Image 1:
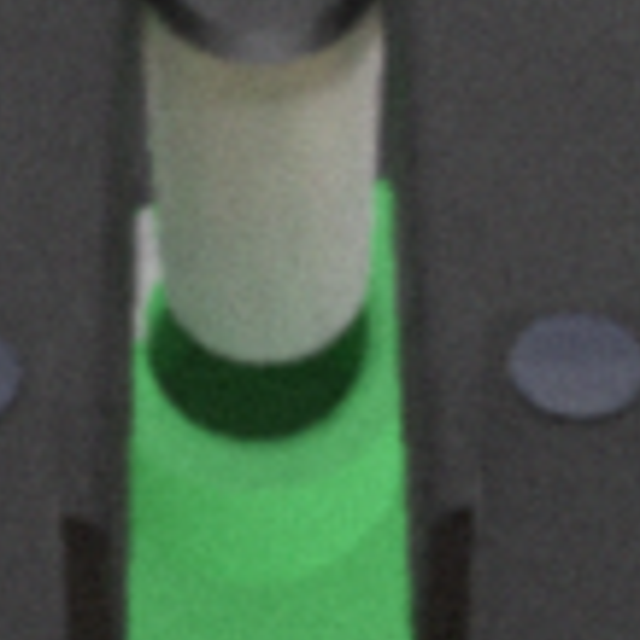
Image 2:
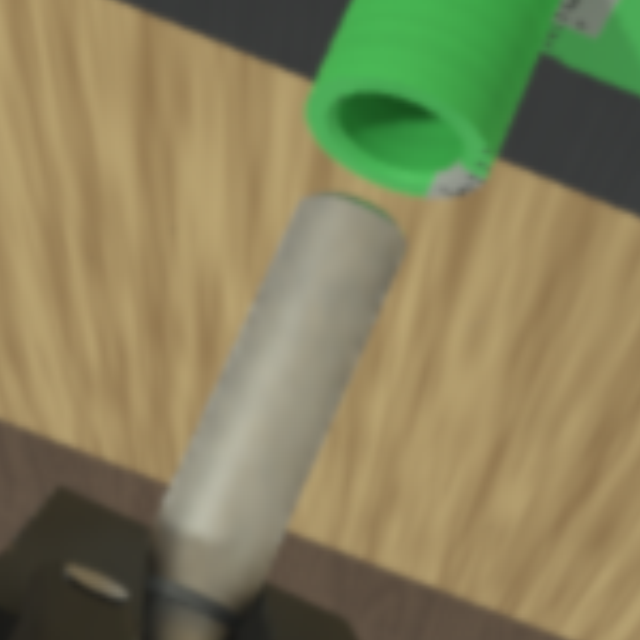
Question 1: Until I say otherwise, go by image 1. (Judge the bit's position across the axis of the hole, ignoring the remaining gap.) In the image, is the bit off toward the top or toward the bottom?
Top
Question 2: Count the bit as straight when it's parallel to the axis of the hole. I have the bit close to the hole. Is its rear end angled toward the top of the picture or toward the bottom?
Top
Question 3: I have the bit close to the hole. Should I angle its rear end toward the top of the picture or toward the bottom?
Bottom
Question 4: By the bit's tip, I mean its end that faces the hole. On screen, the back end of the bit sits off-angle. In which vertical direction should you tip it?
Down
